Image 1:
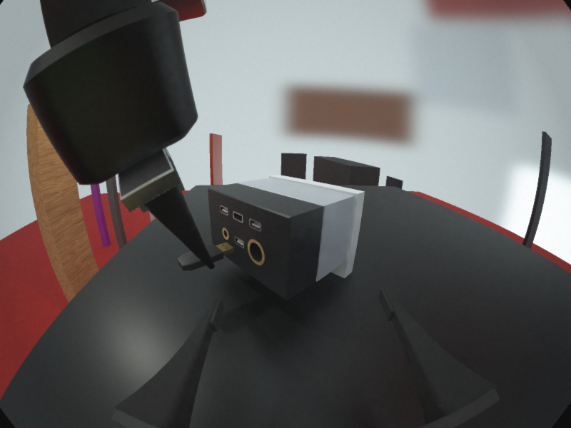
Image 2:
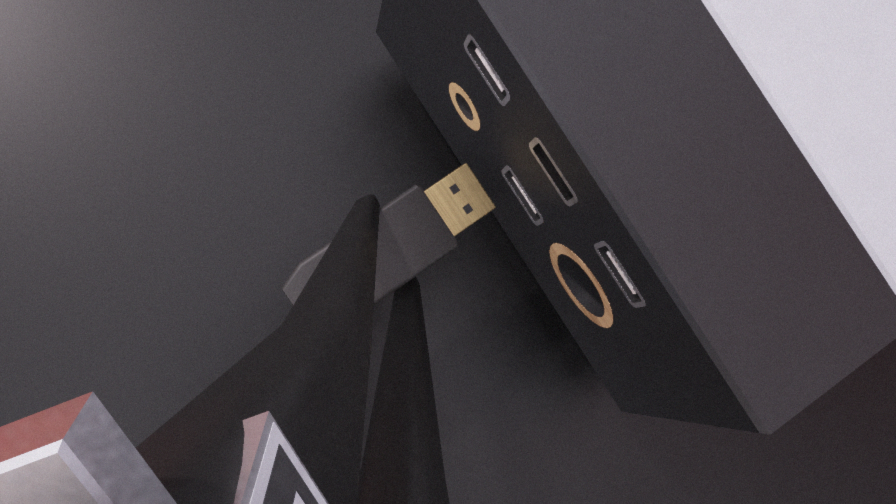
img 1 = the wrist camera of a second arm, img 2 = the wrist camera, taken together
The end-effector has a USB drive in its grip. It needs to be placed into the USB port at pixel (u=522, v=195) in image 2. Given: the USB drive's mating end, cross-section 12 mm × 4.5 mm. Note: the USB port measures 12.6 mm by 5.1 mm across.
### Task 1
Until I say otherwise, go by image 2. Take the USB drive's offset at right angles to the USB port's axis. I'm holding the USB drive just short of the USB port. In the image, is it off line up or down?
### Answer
up
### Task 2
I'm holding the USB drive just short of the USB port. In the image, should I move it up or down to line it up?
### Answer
down
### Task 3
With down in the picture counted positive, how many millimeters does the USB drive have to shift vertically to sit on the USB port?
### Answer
7.0 mm
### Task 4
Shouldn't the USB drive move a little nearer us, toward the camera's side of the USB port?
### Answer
Yes
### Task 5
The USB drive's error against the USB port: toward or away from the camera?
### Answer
Away
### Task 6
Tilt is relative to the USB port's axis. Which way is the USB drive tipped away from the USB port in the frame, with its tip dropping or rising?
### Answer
rising
